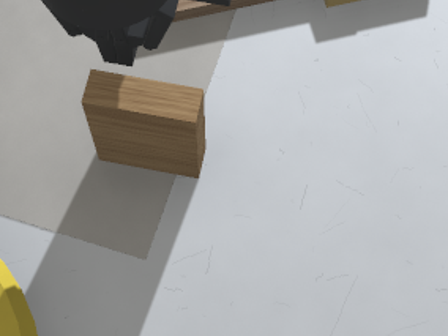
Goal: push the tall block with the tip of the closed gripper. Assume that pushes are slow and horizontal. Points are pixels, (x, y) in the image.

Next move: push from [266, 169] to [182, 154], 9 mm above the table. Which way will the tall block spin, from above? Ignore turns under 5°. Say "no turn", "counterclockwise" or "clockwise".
no turn
